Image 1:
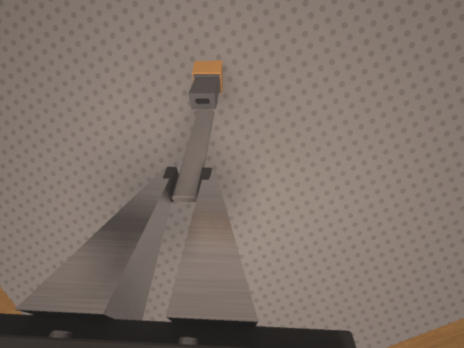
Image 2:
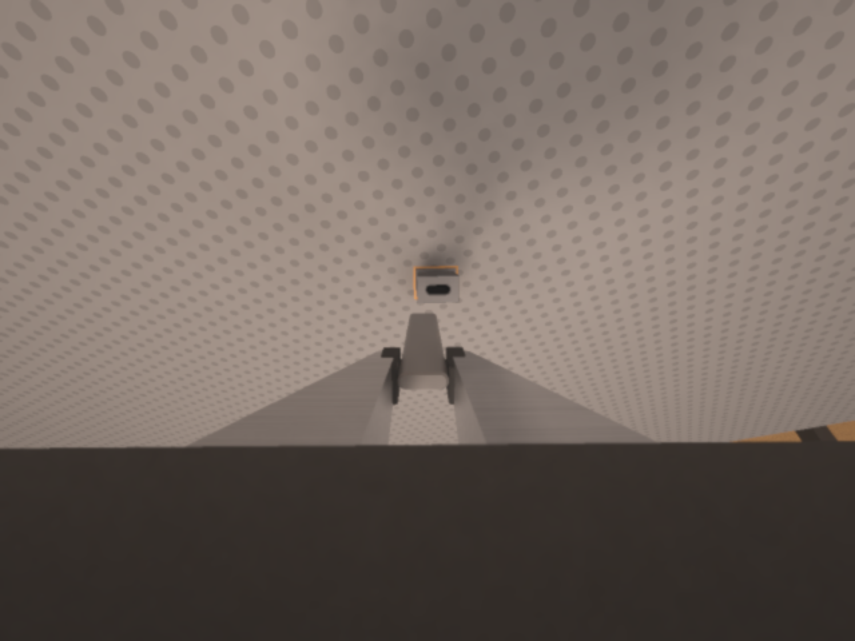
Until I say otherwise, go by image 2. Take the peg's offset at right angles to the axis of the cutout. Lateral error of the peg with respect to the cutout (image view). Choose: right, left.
Left

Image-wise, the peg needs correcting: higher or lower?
Higher
